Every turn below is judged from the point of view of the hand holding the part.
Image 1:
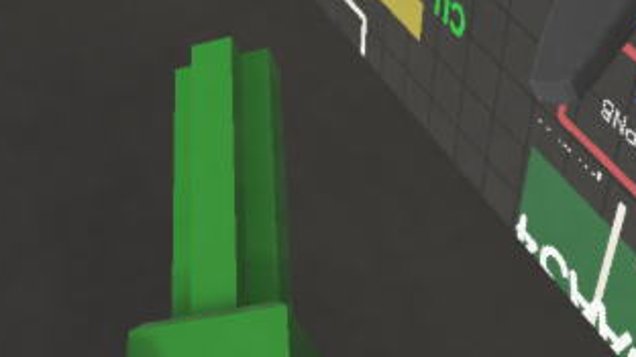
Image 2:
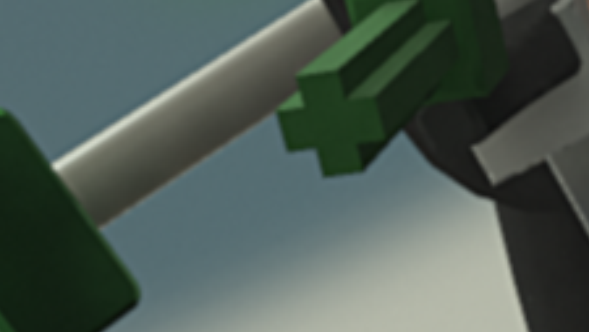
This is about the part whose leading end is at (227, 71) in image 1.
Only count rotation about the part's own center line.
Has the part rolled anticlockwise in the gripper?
yes
